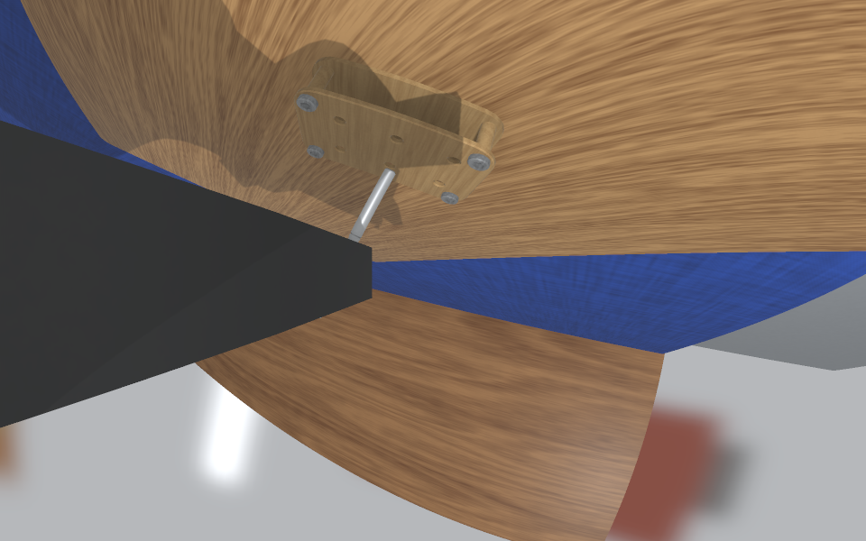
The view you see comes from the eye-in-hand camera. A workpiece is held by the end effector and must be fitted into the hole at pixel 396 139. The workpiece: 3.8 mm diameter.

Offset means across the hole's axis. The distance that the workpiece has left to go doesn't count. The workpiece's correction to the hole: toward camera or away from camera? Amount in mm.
Toward camera, 7.1 mm.

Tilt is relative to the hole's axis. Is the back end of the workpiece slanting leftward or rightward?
It slants leftward.

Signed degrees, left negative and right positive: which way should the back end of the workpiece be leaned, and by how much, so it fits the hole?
+8°

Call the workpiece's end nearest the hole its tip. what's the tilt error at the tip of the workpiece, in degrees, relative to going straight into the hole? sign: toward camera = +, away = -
+16°

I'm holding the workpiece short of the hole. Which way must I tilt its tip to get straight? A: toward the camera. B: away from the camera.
B

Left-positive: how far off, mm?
-2.0 mm

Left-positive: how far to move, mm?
2.0 mm

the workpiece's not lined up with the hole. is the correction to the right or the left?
to the left
